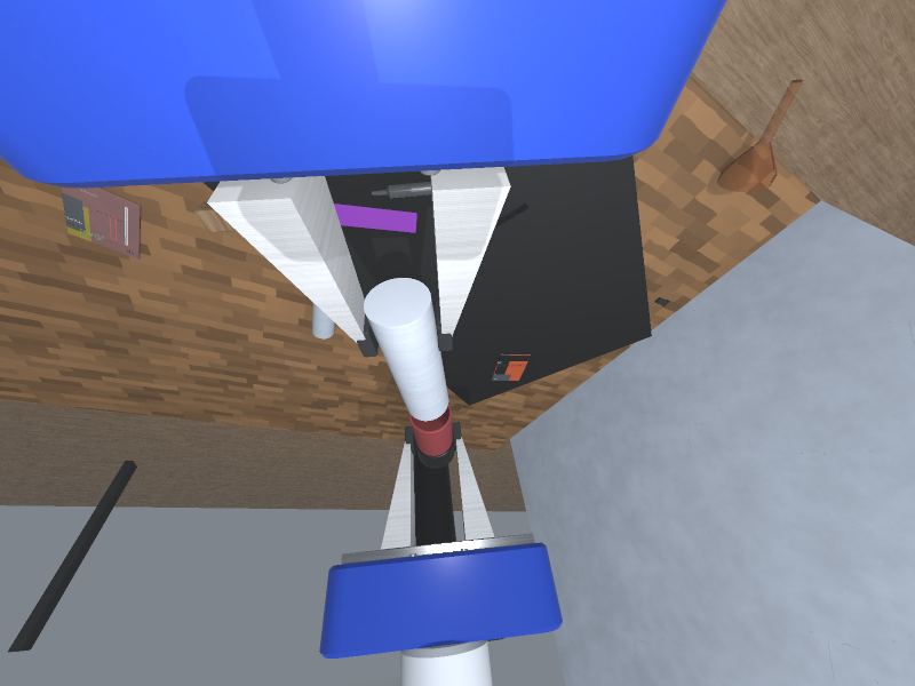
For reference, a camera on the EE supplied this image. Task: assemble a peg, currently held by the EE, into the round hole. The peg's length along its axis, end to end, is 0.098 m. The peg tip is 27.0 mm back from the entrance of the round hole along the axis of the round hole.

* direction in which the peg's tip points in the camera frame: [0.06, 0.58, 0.81]
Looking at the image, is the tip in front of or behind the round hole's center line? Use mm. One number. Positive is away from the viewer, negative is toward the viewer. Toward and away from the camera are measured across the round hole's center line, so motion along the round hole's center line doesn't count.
-4.8
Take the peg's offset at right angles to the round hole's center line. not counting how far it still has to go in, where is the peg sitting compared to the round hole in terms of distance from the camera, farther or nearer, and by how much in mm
nearer, 4.8 mm
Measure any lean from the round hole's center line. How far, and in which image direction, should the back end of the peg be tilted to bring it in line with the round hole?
3.3° to the right
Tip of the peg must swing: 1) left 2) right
1
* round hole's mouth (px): (430, 412)
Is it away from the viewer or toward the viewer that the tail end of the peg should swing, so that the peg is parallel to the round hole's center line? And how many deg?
away, 2.8°
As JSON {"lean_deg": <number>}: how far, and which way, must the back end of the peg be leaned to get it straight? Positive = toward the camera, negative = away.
{"lean_deg": -2.8}
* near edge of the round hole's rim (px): (433, 430)
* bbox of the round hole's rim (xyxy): [411, 396, 449, 431]
